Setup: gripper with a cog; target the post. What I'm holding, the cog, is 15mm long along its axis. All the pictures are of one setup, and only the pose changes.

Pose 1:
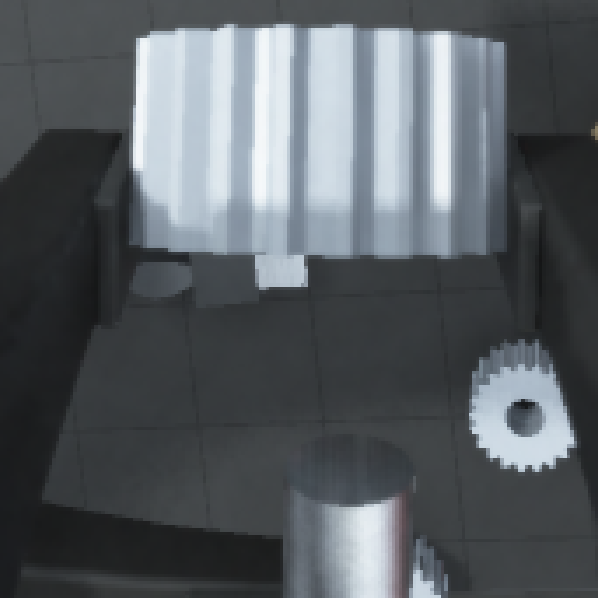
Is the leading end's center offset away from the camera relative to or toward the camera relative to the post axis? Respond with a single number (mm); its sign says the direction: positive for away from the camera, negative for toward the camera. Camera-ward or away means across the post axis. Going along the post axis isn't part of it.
2.9

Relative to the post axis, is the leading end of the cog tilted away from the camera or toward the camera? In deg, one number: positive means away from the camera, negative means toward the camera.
-20
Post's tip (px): (349, 468)
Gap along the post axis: 16.4 mm

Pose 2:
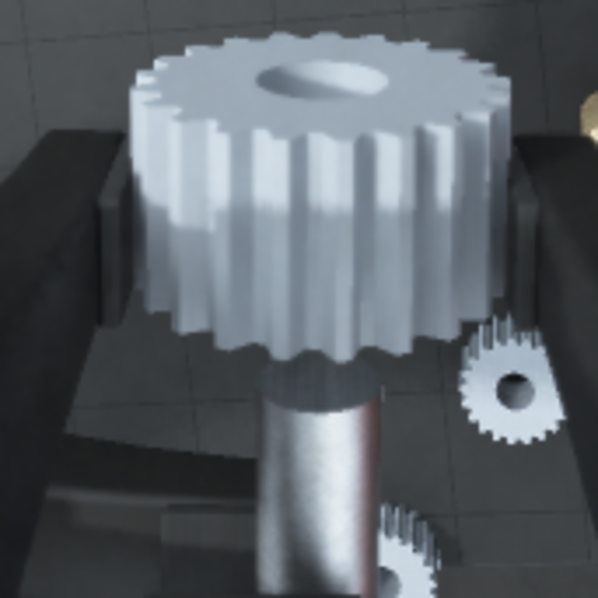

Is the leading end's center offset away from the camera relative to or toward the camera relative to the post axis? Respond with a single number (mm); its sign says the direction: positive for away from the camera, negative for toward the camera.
0.0

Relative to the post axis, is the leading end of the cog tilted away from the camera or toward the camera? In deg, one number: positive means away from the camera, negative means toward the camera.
0
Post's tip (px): (319, 381)
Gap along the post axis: 9.0 mm

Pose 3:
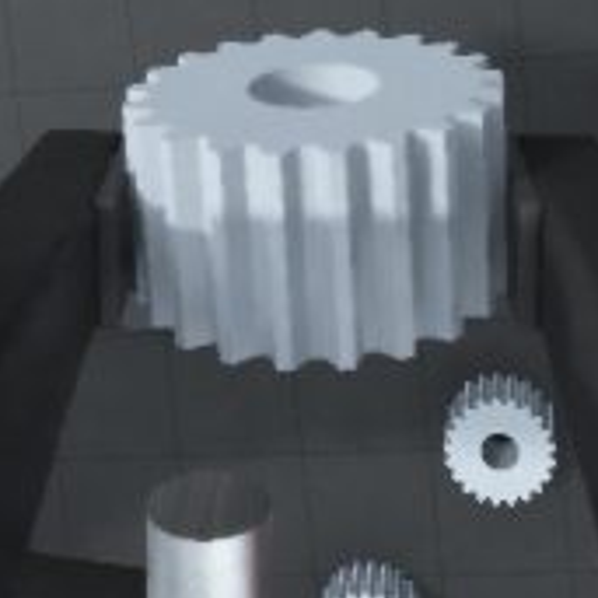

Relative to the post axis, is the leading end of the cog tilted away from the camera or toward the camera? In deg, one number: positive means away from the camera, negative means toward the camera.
3
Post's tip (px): (208, 504)
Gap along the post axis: 19.0 mm

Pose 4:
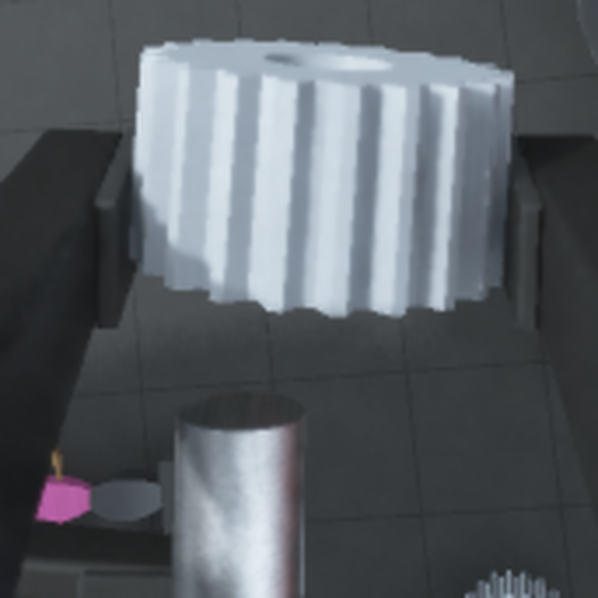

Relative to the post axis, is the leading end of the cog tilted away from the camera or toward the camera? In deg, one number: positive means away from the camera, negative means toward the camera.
3
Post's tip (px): (240, 410)
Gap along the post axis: 11.2 mm
